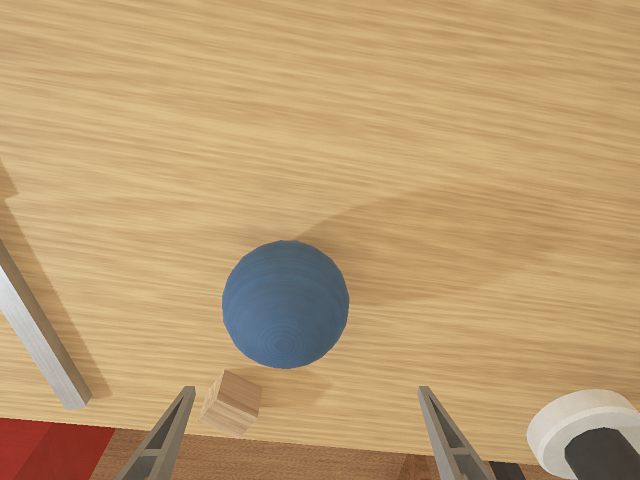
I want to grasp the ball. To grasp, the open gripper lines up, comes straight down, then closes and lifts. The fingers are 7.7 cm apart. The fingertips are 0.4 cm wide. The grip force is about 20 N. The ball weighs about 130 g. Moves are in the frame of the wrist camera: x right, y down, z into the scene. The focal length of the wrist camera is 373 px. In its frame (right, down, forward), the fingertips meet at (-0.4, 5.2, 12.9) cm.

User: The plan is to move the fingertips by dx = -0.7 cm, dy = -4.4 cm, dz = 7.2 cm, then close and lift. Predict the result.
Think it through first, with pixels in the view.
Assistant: Open fingertips: (226, 253) and (369, 255)
Their height above the table: 4.2 cm
Way in: clear.
The fingers overlap it by 1.1 cm from their tips.
They only catch its edge, so the first finger pushes it aside.
Answer: A finger catches its edge, and pushes it aside.

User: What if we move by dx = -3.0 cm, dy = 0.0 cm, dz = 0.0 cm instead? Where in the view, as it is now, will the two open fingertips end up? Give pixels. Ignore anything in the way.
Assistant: (106, 390) and (330, 390)

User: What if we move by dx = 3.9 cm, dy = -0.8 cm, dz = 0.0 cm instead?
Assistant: (308, 366) and (529, 366)
